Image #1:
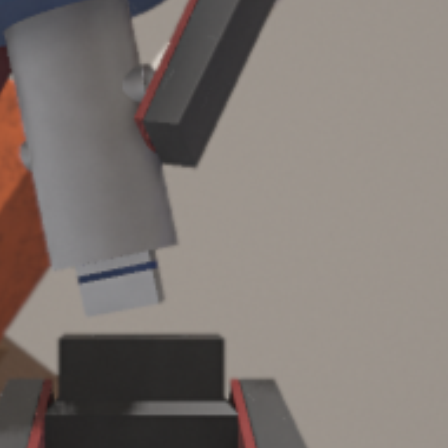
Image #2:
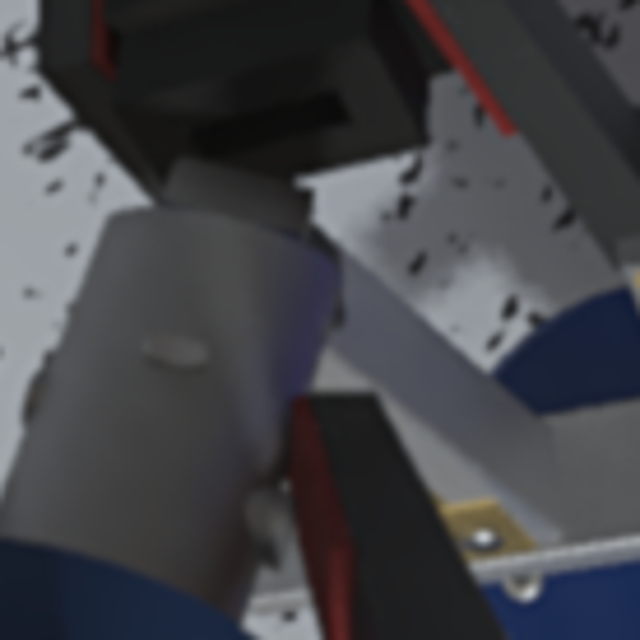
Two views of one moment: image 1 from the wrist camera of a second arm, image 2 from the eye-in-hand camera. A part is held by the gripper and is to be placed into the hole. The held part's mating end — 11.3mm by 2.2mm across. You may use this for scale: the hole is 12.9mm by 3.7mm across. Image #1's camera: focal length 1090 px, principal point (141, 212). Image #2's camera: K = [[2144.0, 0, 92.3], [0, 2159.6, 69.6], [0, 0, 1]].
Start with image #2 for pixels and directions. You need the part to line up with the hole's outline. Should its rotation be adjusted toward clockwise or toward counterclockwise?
It should be adjusted toward counterclockwise.

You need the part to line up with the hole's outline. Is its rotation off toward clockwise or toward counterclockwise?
It's off toward clockwise.

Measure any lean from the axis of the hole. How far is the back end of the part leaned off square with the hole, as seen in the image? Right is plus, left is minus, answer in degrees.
-10.0°

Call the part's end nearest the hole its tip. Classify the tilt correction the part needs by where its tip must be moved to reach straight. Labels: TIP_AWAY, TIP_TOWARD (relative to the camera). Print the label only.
TIP_AWAY

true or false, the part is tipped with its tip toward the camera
true

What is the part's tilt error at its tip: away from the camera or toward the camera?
The tip is off by 6.2° toward the camera.

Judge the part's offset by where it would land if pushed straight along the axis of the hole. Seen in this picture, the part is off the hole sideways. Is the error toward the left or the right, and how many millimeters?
Toward the left, 1.2 mm

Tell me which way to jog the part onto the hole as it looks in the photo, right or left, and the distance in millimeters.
Right, 1.2 millimeters

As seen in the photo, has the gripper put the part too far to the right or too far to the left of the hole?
It has put it too far to the left.

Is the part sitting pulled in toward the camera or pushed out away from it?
Pushed out away from the camera, 2.4 mm.

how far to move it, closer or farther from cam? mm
closer, 2.4 mm
